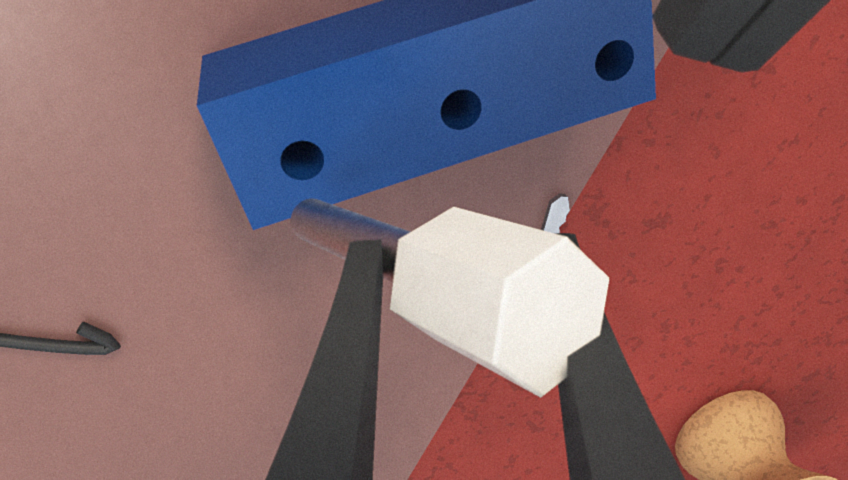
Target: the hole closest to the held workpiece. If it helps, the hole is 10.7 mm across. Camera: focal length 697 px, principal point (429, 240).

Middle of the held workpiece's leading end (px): (310, 219)
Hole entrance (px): (302, 160)
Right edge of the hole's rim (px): (323, 157)
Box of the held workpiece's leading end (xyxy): [290, 198, 330, 240]
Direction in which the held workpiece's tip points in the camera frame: [-0.56, -0.20, 0.81]
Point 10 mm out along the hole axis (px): (306, 178)

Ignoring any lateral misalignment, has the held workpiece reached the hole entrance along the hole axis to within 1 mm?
No
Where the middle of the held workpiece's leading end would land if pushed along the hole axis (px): (304, 188)

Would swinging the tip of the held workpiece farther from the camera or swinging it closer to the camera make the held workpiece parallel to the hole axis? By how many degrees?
15° closer

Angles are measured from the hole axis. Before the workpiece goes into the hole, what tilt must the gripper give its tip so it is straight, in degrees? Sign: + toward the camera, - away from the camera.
+15°

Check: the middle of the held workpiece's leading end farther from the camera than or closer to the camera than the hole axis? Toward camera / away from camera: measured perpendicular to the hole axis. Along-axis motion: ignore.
Farther

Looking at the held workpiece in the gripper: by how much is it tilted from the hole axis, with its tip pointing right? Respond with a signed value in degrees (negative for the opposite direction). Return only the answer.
-22
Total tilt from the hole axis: 26°
